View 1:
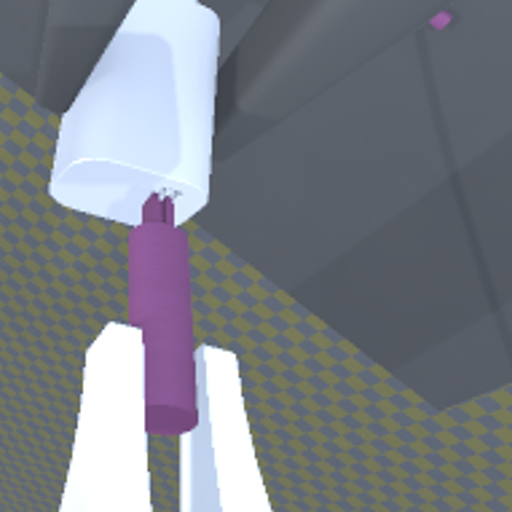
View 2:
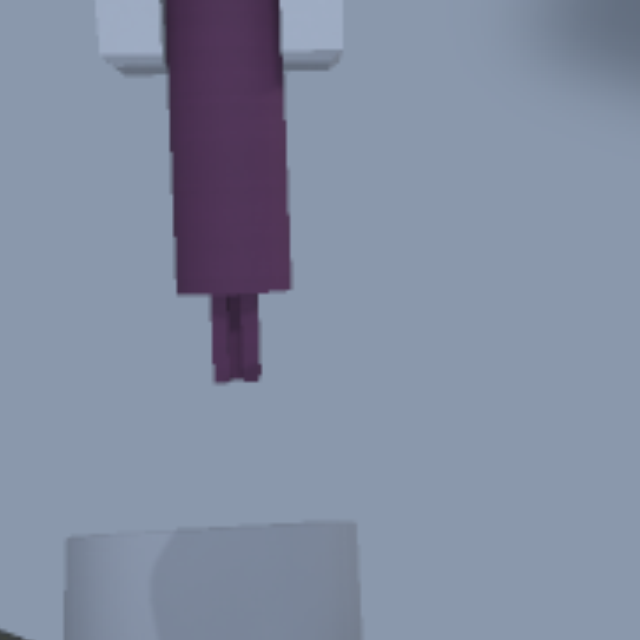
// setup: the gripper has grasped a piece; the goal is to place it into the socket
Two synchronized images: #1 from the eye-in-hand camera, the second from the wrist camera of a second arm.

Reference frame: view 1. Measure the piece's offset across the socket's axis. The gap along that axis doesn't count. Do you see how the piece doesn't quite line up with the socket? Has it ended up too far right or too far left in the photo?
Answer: It's ended up too far left.

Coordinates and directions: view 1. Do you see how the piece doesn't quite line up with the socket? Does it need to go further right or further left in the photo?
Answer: It needs to go further right.

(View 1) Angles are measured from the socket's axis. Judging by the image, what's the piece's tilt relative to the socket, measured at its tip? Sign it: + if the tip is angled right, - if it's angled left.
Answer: -5.9°

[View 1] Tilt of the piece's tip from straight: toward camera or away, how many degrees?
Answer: Away, 14.6°

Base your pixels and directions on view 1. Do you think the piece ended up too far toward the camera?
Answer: Yes
